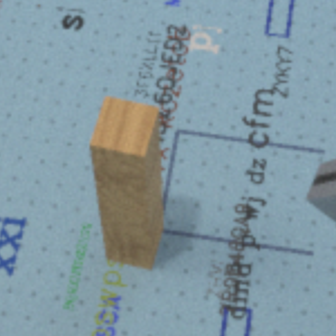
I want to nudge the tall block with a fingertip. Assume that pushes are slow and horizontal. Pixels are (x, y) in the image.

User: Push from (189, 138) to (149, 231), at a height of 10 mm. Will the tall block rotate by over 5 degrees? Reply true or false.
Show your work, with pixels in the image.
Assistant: In the image, it goes mostly down.
The center of mass is at (130, 190). Projected to the push's height, it's at (134, 234).
The push's line passes right of the center of mass.
Pushing down, right of the center of mass, turns it clockwise.
Answer: true
